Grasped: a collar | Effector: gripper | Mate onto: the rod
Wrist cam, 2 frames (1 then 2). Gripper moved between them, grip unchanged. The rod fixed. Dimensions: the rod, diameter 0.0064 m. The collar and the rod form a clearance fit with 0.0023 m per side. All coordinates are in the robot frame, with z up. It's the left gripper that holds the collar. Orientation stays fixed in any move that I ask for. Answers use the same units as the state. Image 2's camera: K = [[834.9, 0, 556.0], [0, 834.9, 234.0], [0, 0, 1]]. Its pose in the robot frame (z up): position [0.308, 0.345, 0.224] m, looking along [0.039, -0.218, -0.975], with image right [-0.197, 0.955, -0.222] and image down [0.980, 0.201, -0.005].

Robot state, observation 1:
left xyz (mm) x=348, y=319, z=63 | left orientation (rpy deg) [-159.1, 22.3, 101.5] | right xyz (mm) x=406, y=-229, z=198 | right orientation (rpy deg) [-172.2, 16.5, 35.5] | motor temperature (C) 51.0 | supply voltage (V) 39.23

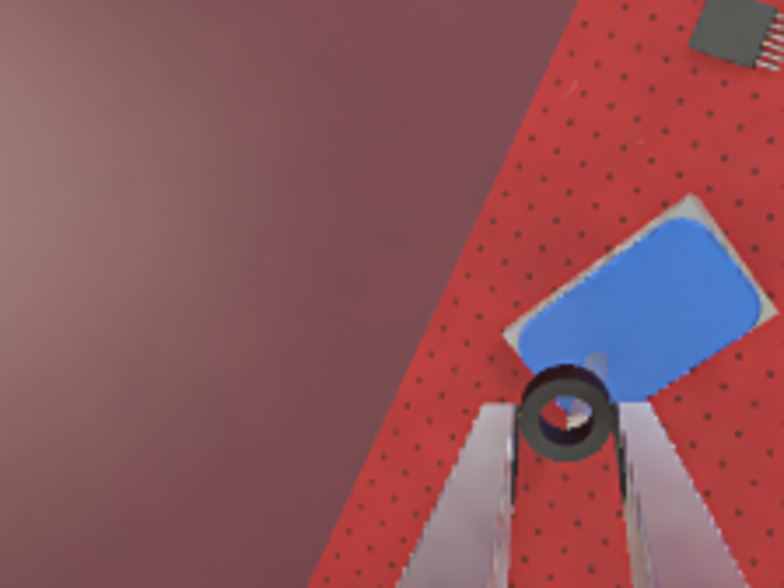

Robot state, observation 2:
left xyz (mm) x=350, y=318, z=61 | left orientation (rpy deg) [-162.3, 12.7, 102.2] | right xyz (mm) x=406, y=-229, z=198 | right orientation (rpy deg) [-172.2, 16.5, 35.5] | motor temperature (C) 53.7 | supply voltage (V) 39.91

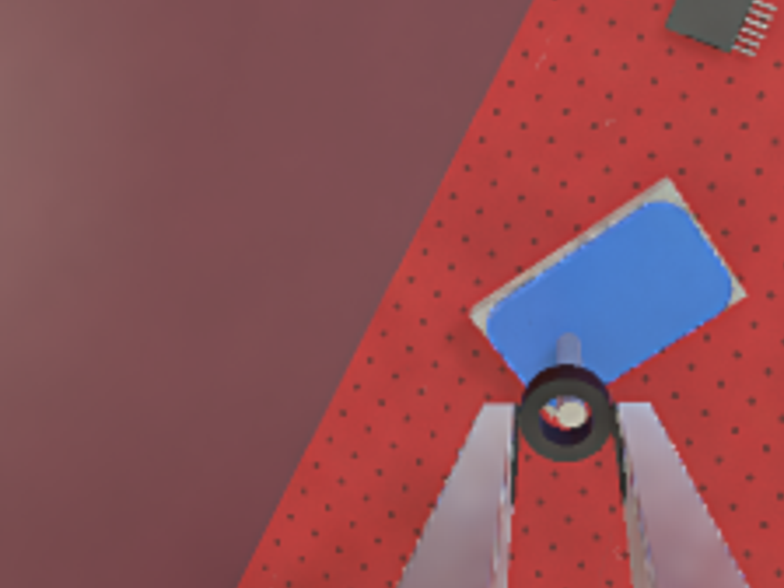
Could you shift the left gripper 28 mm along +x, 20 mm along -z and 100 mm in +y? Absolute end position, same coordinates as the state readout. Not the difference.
x=378, y=418, z=41
